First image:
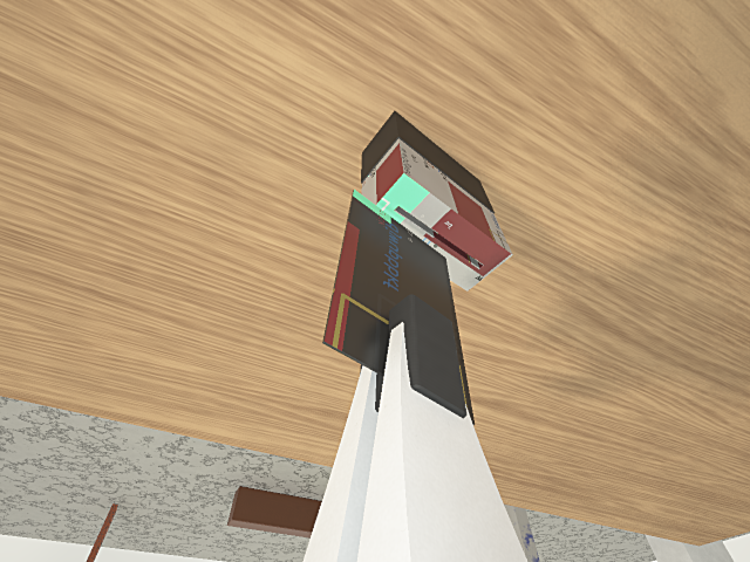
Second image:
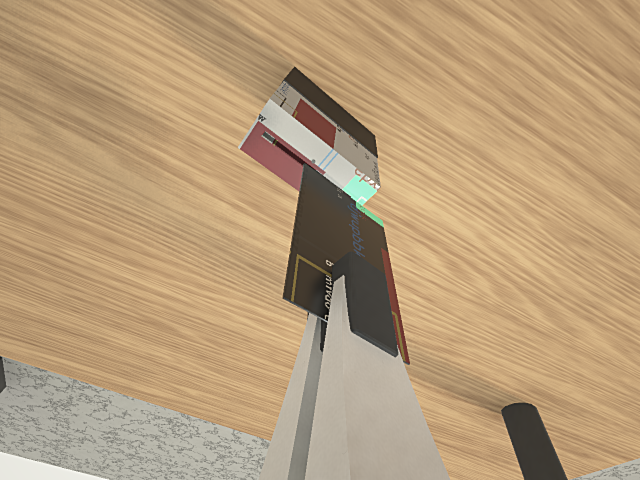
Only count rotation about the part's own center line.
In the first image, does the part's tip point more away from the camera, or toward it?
away
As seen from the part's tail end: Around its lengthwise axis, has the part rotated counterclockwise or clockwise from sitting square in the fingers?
counterclockwise
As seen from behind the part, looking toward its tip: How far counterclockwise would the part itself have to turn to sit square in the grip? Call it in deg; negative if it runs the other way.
-2
